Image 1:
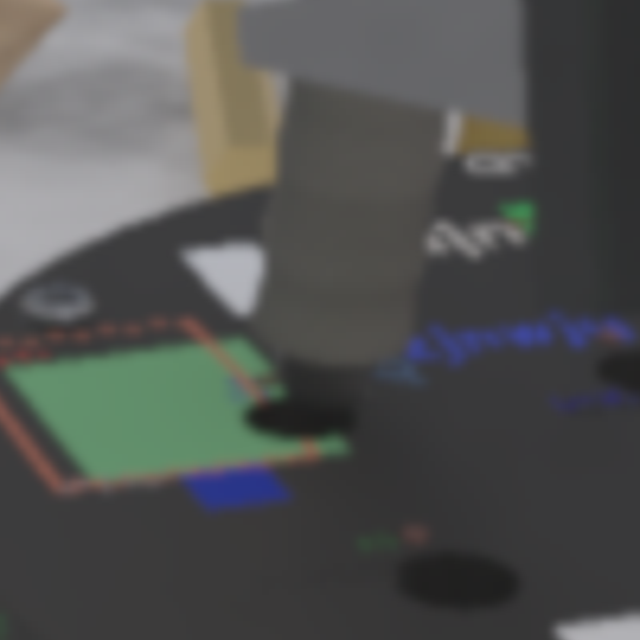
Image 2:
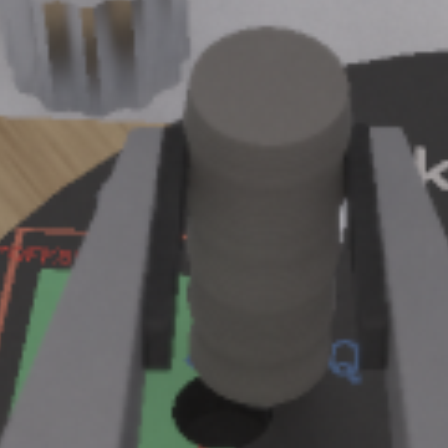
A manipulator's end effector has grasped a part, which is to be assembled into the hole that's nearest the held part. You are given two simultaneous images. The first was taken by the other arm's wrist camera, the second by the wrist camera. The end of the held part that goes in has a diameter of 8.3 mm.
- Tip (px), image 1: (320, 390)
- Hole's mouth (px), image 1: (299, 418)
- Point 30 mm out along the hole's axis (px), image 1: (322, 57)
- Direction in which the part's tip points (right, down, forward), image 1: [-0.02, 0.80, 0.60]
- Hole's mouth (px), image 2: (222, 410)
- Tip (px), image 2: (259, 379)
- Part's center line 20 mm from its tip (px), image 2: (263, 253)
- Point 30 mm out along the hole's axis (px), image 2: (214, 180)
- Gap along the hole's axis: 1 mm
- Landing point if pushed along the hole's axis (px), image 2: (259, 383)
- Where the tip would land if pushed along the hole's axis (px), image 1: (320, 397)
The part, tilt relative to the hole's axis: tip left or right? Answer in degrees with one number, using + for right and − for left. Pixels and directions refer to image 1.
-5
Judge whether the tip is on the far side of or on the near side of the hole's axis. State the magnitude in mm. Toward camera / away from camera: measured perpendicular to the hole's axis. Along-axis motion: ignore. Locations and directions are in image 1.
Far side, 4 mm
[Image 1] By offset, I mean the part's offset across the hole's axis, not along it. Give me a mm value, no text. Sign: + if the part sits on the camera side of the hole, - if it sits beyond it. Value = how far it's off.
-4
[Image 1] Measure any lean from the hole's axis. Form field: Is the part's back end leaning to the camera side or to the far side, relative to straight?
The back end leans 5° to the camera side.
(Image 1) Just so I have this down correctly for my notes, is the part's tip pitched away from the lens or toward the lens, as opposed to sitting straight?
Away
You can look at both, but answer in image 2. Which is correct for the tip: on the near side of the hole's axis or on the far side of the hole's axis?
Far side
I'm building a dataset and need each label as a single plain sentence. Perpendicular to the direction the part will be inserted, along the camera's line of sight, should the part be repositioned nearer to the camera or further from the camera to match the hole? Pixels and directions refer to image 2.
It should be repositioned nearer to the camera.
